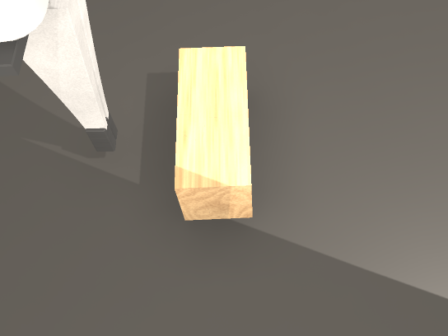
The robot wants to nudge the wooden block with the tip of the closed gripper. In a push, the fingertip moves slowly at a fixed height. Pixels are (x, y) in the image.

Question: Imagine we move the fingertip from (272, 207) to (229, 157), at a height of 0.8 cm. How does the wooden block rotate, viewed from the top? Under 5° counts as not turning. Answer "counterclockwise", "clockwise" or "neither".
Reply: clockwise
